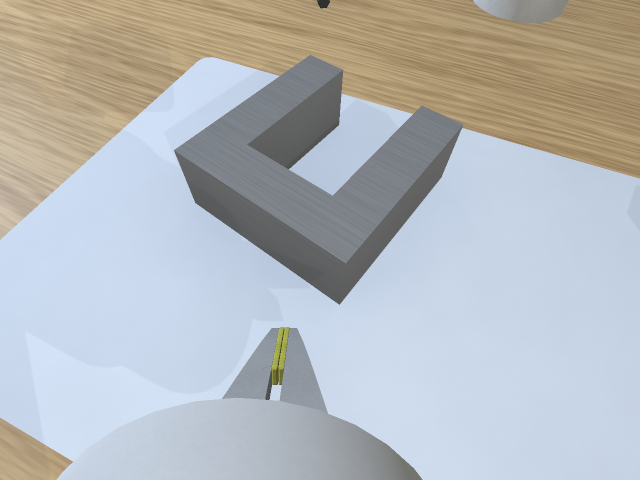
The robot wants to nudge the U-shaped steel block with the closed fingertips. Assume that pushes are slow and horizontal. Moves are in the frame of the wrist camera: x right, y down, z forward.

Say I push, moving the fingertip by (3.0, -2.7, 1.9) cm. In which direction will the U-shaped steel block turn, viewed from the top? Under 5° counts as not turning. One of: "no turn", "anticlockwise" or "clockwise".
anticlockwise
